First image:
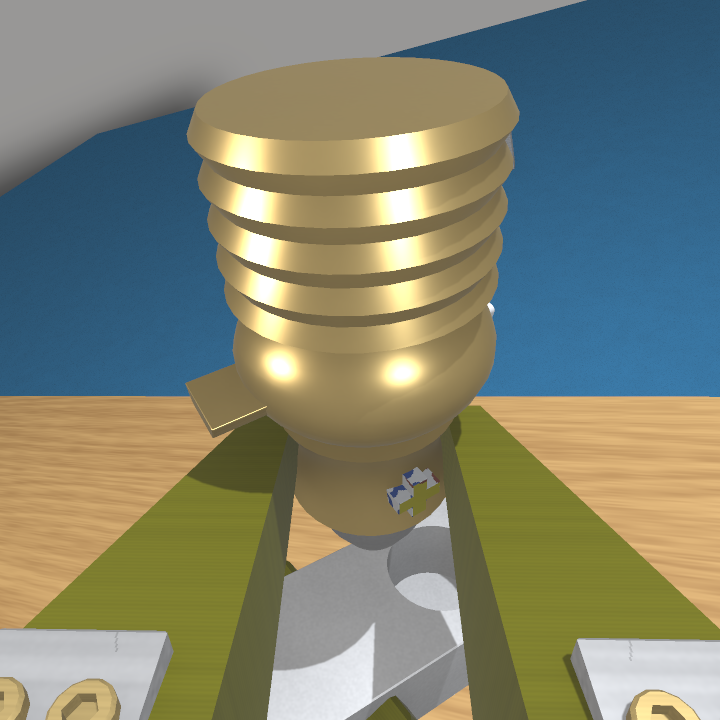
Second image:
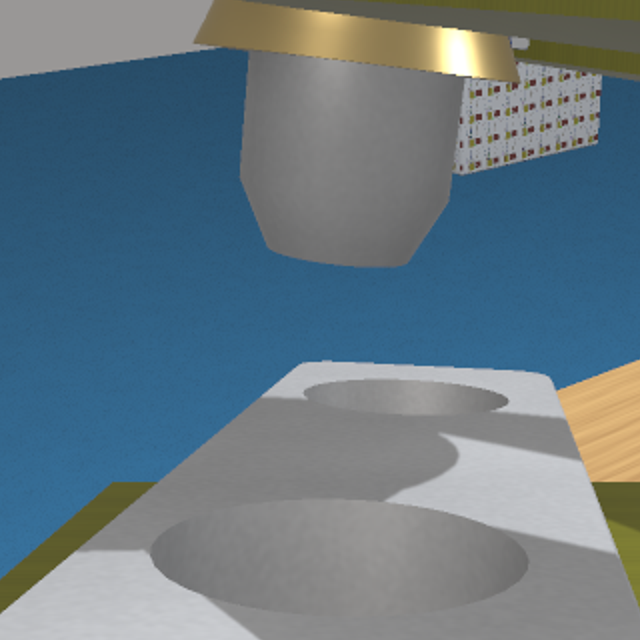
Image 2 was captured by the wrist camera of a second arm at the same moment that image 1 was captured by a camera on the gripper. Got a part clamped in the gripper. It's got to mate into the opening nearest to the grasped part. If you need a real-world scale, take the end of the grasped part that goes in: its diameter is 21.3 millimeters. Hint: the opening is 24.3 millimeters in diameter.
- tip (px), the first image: (373, 521)
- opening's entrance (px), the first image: (437, 565)
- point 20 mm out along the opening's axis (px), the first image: (443, 505)
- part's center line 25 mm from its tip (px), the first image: (369, 444)
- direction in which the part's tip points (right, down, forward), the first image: [0.06, 0.77, 0.64]
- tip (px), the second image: (337, 253)
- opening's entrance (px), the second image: (406, 395)
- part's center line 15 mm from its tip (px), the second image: (353, 103)
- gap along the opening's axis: 16.9 mm
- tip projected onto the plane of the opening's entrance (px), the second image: (333, 414)
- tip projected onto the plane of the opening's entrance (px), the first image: (373, 570)
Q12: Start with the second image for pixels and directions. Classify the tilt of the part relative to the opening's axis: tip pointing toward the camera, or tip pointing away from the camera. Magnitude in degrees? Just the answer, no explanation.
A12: away, 6.2°
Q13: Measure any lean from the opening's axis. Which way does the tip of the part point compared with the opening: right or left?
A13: Left
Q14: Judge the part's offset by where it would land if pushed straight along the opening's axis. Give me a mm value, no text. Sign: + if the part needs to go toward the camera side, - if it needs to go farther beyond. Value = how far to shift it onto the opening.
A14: -13.3
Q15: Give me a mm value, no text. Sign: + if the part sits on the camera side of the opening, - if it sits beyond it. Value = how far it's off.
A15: 13.3
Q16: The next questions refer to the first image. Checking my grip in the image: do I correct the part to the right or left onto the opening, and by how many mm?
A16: Right, 15.2 mm
